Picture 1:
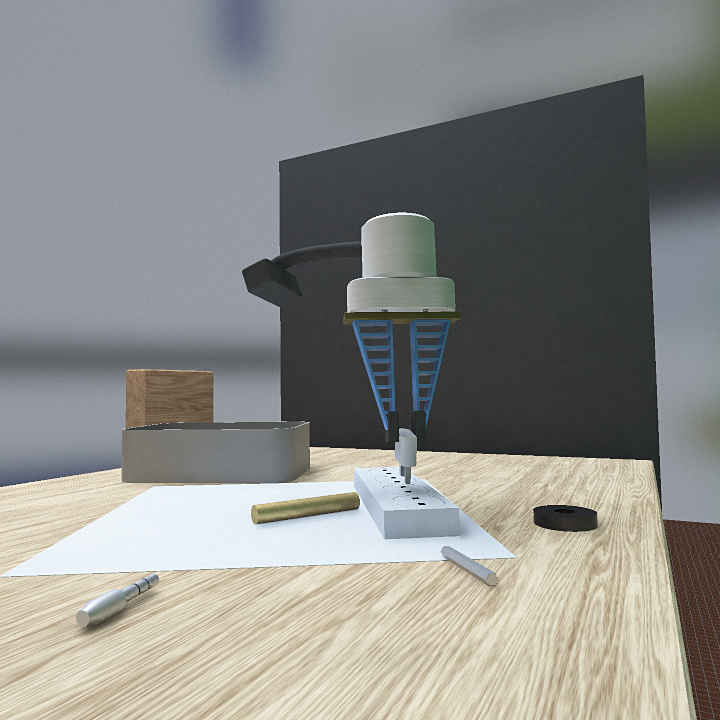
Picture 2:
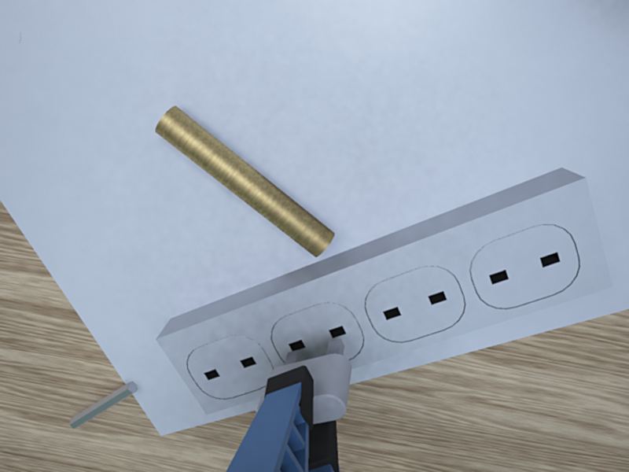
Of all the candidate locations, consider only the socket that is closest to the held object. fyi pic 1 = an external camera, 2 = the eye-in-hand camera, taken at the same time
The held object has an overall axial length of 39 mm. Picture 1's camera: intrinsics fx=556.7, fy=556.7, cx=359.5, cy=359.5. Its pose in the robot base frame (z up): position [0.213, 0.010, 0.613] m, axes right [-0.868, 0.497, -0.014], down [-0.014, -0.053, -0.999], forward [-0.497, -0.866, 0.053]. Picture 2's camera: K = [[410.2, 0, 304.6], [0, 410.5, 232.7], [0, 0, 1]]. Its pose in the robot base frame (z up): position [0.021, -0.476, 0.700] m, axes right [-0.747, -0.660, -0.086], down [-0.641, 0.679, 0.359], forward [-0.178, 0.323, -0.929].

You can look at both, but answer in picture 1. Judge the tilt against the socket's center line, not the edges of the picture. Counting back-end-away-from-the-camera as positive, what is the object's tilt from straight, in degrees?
-7 degrees

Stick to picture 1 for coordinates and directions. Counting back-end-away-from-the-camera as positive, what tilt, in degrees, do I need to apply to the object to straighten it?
7 degrees

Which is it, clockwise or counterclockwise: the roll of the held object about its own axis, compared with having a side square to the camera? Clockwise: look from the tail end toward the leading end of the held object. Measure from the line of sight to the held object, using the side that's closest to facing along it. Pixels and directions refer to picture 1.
counterclockwise

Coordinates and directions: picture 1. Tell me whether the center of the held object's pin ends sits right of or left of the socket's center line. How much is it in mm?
0.5 mm left

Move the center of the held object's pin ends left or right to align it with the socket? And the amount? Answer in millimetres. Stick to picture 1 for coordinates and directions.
0.5 mm right

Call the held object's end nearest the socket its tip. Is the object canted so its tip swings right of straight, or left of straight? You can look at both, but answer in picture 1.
Left

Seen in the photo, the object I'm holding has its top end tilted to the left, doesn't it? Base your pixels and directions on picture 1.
No

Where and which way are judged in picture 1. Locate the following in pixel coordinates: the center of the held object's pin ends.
[404, 479]

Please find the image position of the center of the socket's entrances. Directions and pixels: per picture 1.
[405, 489]

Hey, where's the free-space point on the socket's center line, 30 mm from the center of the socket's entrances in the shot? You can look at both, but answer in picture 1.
[405, 452]

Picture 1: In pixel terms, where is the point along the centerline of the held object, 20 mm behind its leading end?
[405, 455]

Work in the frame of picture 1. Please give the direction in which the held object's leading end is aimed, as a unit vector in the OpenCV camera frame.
[-0.01, 1.00, 0.07]

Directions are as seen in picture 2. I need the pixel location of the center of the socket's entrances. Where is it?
[317, 338]

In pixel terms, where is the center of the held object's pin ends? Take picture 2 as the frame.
[315, 348]

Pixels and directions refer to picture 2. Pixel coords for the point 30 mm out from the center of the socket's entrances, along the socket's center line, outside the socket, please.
[312, 381]

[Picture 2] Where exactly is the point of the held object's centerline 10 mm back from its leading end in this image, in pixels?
[312, 363]

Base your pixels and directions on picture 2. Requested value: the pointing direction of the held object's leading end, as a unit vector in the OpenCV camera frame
[0.19, -0.41, 0.89]

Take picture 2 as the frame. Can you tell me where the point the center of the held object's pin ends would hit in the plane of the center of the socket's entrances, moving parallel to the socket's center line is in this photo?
[316, 338]

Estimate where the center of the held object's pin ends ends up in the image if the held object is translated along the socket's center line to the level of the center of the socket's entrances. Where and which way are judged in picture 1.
[405, 489]

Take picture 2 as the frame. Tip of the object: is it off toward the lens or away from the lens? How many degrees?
Toward the lens, 4°

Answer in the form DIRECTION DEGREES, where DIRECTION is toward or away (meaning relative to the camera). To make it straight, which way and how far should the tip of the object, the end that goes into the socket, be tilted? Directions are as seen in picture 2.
away 4
